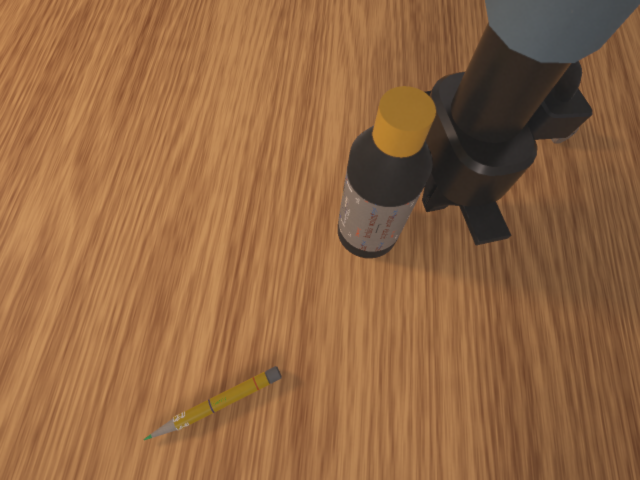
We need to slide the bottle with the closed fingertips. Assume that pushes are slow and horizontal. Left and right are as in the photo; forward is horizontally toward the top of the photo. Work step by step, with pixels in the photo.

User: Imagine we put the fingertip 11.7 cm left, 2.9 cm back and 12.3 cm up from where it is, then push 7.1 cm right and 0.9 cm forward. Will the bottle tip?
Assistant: Center of mass: (380, 191)
Path: (281, 138) to (417, 127)
The push is 12.8 cm up, and the edge of the base is 2.4 cm past the center of mass.
Tipping takes table friction over about 0.2, and most tables have more.
Answer: Yes.
